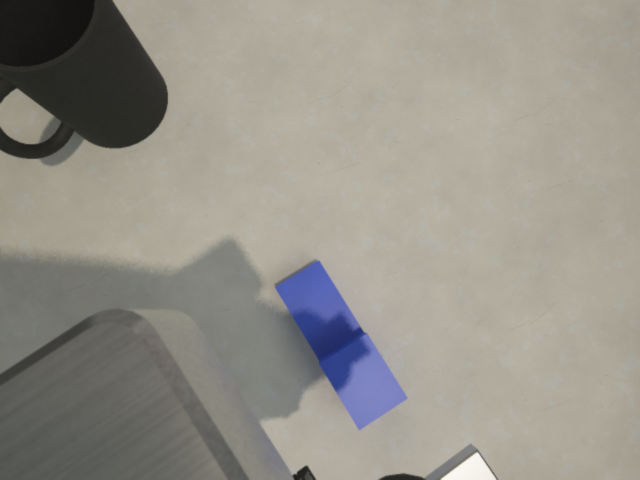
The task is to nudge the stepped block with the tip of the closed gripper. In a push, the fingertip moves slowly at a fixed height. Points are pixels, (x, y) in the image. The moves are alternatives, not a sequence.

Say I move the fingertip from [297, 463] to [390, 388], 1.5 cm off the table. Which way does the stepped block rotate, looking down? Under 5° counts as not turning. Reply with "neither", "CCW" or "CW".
CCW

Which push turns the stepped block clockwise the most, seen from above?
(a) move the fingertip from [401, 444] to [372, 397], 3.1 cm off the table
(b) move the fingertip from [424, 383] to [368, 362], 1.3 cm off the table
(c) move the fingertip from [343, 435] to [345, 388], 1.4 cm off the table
(b)

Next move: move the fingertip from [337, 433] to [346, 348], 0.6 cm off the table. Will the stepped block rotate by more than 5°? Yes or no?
Yes
